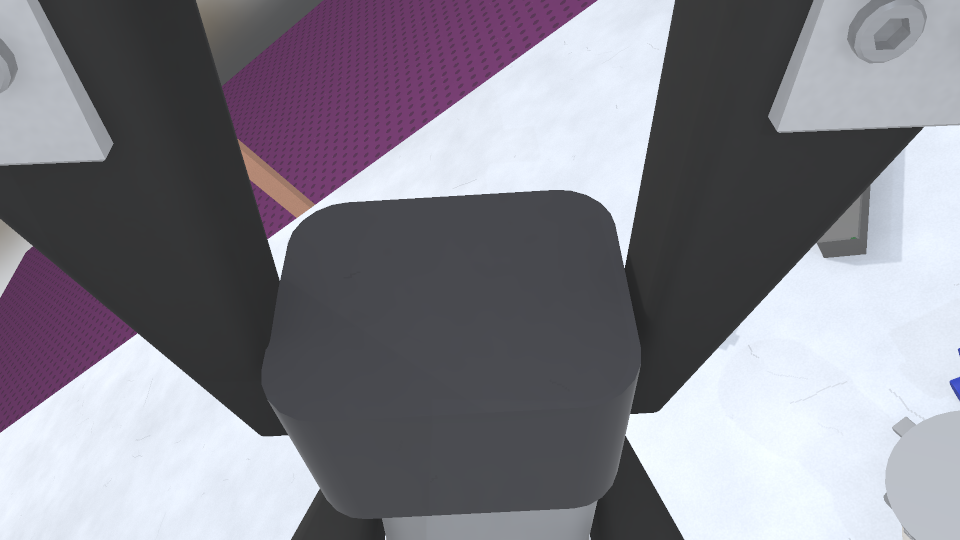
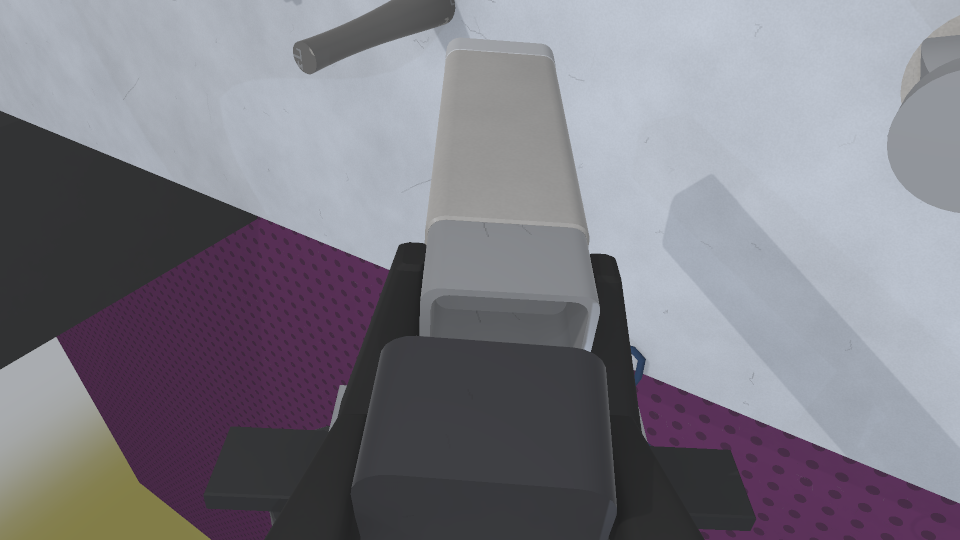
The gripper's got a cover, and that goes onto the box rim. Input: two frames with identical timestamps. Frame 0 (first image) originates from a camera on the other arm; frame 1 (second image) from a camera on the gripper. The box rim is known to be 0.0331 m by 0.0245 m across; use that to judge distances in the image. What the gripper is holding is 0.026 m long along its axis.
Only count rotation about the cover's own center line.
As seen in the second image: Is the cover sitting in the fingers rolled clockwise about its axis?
Yes

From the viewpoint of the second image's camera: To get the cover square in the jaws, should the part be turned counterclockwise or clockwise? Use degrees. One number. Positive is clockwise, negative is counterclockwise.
-2

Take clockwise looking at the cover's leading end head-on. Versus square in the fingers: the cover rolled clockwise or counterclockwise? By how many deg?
2° counterclockwise
